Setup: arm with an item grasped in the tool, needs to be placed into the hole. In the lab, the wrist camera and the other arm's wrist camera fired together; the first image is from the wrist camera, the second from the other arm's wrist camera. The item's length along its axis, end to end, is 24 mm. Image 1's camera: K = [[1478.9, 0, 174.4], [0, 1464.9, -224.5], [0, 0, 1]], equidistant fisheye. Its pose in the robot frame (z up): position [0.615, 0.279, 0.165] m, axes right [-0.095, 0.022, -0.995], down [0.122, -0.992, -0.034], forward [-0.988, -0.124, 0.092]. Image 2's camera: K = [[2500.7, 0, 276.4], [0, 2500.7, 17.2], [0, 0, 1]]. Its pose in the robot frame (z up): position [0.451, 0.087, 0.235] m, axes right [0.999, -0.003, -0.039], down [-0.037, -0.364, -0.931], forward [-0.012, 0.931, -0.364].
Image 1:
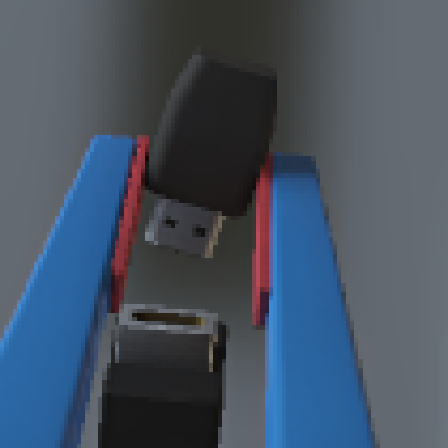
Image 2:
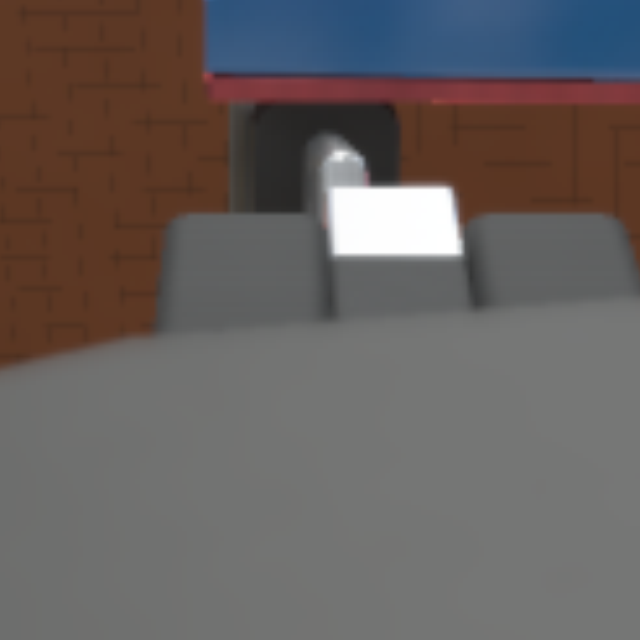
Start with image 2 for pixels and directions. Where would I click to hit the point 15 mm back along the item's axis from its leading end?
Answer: x=307, y=183
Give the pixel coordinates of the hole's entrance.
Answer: x=388, y=303
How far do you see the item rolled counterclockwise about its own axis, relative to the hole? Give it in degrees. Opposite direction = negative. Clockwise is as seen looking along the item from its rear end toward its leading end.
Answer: 0.0
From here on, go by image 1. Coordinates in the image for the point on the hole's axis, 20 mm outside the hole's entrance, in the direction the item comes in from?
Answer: x=182, y=172
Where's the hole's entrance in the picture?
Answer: x=168, y=319
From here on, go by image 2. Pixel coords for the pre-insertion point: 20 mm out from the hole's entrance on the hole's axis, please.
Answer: x=372, y=153
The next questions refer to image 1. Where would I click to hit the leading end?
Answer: x=177, y=248
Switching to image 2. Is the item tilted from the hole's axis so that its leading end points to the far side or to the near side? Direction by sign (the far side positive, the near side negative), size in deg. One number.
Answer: -11.0
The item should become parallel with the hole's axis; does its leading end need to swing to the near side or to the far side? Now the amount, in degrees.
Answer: 11.0° to the far side
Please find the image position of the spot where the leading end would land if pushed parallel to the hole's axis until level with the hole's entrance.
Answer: x=350, y=307
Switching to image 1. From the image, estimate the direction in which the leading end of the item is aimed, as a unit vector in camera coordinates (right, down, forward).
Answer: [-0.29, 0.96, 0.02]
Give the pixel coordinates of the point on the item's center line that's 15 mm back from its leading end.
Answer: x=214, y=136
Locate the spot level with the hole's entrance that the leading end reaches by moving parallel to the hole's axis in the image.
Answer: x=170, y=312
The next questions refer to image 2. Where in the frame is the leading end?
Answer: x=345, y=233
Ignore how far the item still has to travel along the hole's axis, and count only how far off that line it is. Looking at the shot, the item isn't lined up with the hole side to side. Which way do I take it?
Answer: Right
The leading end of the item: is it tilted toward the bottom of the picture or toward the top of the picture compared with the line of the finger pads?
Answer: up
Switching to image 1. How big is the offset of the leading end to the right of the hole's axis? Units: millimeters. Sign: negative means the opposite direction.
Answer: 0.2
